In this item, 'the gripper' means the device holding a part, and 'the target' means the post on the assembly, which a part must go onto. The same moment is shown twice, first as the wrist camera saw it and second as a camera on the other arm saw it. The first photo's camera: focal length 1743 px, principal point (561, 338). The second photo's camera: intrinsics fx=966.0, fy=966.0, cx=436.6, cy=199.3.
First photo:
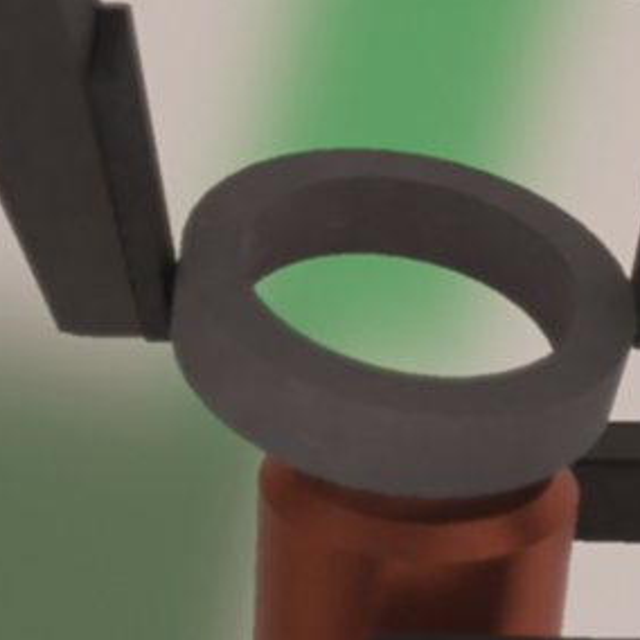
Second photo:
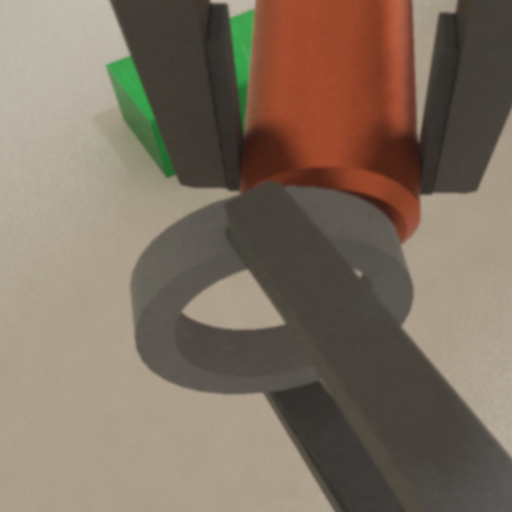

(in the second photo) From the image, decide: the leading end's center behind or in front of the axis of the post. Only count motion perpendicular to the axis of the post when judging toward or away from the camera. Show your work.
The second photo: leading end at (269, 273), post at (330, 230)
The first photo: leading end at (397, 349), post at (421, 457)
Let g be the gap along the axis, d the offset away from the second photo's camera, and s the offset to the right in the second photo
s ≈ -7.9 mm
In the second photo it looks 5.9 mm out along the axis: 0.86 g + 0.51 d + 0.02 s = 5.9
In the first photo it looks -2.6 mm across the axis (right is positive): -1.0 d = -2.6
Solving: g = 5.5 mm, d = 2.6 mm
So: behind

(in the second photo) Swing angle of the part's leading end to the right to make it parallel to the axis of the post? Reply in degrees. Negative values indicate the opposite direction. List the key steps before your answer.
Leading end at (269, 273)
10 mm back along its center line: (282, 336)
If it were straight, that would be at (265, 342)
The difference has a component of 16.6 px to the right
At about 7.87 px/mm, that's 16.6 / 7.87 = 2.1 mm
Its rear end leans asin(2.1 / 10) = 12° that way, so its leading end points to the left
So: 12

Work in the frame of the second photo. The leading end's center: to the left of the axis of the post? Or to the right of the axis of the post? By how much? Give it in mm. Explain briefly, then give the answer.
Leading end at (269, 273), post at (330, 230)
Gap along the axis ≈ 5.5 mm
Pushed straight on, it lands at (271, 238)
Its miss has a component of 58.1 px to the left
Scale that way ≈ 7.36 px/mm
Offset = 58.1 / 7.36 = 7.9 mm
So: left, 7.9 mm

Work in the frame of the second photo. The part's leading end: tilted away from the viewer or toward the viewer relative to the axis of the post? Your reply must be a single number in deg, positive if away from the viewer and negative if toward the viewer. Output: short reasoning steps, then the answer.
If it were straight, the part would be seen about 62° from end-on
It's seen about 55° from end-on
Its rear end leans 62 - 55 = 7° toward the viewer, so its leading end points away from the viewer
So: 7
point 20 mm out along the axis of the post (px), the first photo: (439, 216)
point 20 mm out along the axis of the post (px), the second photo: (327, 367)
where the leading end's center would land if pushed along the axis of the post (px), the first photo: (393, 410)

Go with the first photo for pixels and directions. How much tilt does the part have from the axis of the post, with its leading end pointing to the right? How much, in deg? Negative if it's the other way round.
-7
